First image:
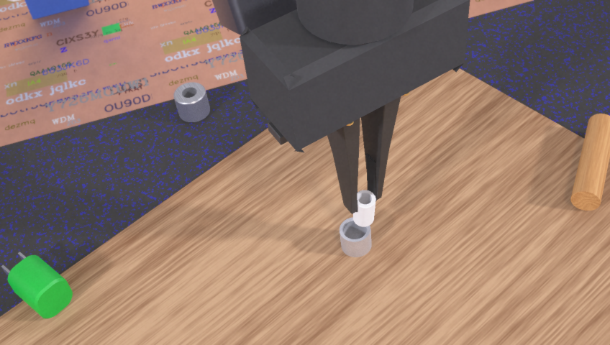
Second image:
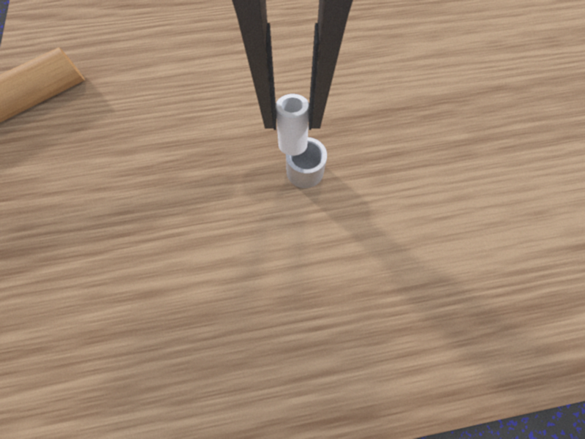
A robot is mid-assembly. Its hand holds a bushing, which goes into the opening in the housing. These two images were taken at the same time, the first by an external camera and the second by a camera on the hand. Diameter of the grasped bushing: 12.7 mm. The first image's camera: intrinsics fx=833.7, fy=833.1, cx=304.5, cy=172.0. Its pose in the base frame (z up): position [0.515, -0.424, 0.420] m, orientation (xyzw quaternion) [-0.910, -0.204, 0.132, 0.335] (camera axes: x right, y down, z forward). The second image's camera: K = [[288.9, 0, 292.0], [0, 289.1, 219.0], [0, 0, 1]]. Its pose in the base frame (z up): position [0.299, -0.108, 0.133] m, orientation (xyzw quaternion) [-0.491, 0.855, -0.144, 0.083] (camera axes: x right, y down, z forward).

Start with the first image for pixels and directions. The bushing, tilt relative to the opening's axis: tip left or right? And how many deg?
5° left
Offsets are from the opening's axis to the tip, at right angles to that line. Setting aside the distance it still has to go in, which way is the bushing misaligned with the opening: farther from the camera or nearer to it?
Farther
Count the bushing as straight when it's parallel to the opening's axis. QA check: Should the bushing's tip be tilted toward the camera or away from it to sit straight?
The tip should be tilted 7° toward the camera.
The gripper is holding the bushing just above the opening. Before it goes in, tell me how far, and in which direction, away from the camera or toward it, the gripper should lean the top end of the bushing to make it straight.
7 degrees, away from the camera
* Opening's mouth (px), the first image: [354, 229]
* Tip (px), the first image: [363, 217]
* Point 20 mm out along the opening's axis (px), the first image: [352, 208]
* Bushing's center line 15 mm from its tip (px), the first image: [364, 204]
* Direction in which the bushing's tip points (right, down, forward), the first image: [0.02, 0.57, 0.82]
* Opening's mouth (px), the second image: [306, 154]
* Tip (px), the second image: [292, 144]
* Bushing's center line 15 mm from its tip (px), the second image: [292, 117]
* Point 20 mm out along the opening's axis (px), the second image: [308, 127]
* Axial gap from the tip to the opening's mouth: 7.3 mm
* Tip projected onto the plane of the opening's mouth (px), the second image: [292, 153]
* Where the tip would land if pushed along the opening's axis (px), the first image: [364, 225]
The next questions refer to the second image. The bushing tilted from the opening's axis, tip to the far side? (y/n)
No
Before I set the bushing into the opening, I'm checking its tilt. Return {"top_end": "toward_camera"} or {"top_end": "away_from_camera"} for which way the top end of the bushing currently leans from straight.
{"top_end": "away_from_camera"}
